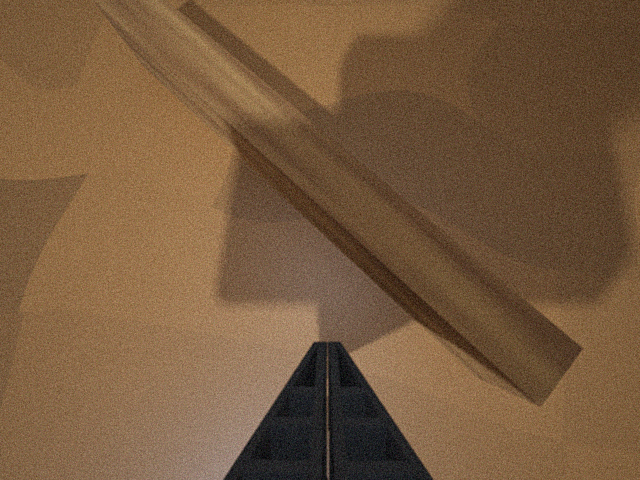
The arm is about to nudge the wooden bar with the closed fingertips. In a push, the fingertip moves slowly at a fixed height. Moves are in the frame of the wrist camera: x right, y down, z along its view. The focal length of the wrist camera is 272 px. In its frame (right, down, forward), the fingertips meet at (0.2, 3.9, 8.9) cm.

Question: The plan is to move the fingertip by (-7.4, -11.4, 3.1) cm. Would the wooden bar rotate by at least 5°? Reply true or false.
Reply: false
